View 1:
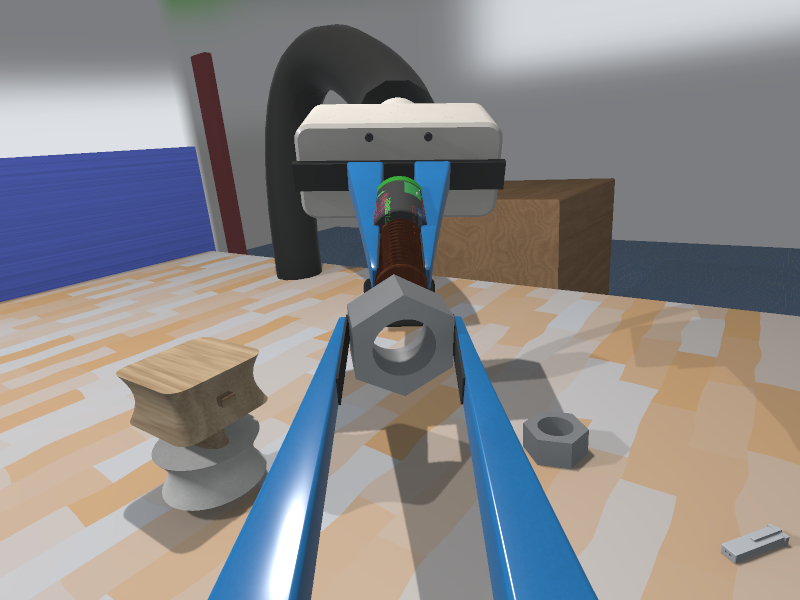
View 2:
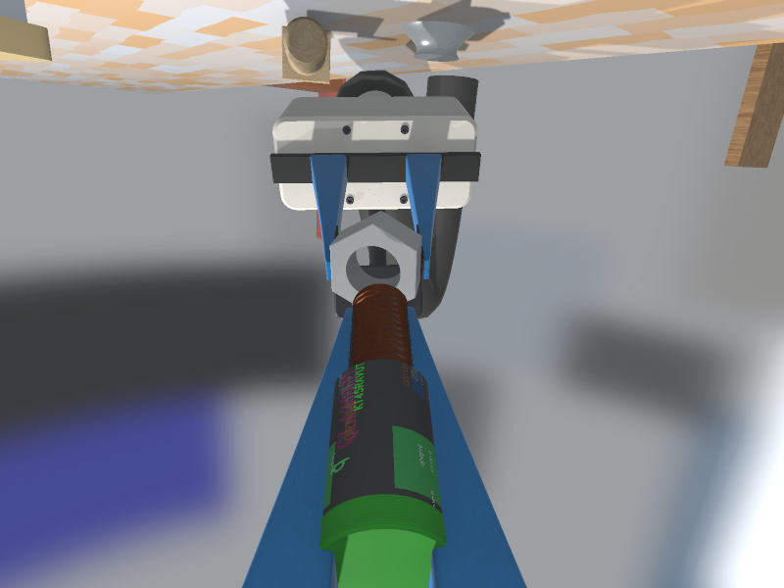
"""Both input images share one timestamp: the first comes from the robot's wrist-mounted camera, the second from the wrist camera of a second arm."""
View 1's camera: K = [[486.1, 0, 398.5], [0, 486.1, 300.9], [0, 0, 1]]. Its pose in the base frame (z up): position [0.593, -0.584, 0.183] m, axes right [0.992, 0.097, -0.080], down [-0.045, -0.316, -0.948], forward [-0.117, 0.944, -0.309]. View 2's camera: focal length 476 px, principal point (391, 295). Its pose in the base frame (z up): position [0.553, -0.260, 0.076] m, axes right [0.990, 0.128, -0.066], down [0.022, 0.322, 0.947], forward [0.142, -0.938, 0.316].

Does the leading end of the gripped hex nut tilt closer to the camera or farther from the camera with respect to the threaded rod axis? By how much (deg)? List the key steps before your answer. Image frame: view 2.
Leading end at (372, 272)
10 mm back along its center line: (377, 262)
If it were straight, that would be at (373, 259)
The difference has a component of 2.5 px farther from the camera
At about 2.29 px/mm, that's 2.5 / 2.29 = 1.1 mm
Its tail end leans asin(1.1 / 10) = 6° that way, so its leading end points closer to the camera
=> Closer, 6 deg

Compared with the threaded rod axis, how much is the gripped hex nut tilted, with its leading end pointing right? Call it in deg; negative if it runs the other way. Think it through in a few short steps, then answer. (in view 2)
Leading end at (372, 272)
10 mm back along its center line: (377, 262)
If it were straight, that would be at (373, 259)
The difference has a component of 4.8 px right
At about 2.59 px/mm, that's 4.8 / 2.59 = 1.9 mm
Its tail end leans asin(1.9 / 10) = 11° that way, so its leading end points left
=> -11

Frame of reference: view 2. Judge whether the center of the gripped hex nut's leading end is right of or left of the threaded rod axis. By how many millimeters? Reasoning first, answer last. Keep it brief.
Leading end at (372, 272), threaded rod at (379, 306)
Gap along the axis ≈ 14.3 mm
Pushed straight on, it lands at (372, 292)
Its miss has a component of 7.2 px left
Scale that way ≈ 2.89 px/mm
Offset = 7.2 / 2.89 = 2.5 mm
=> Left, 2.5 mm

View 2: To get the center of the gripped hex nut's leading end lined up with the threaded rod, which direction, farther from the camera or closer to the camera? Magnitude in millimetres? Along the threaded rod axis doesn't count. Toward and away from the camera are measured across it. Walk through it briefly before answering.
Leading end at (372, 272), threaded rod at (379, 306)
Gap along the axis ≈ 14.3 mm
Pushed straight on, it lands at (372, 292)
Its miss has a component of 13.5 px closer to the camera
Scale that way ≈ 2.43 px/mm
Offset = 13.5 / 2.43 = 5.6 mm
=> Farther, 5.6 mm
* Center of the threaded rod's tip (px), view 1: (401, 288)
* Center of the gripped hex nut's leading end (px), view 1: (394, 323)
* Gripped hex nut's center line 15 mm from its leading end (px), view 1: (403, 345)
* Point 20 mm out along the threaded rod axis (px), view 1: (401, 319)
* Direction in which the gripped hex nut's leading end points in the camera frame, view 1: [-0.19, -0.42, 0.89]
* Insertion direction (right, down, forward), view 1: [-0.01, -0.53, 0.85]
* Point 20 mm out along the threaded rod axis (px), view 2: (379, 277)
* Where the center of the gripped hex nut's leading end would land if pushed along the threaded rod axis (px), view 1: (394, 301)
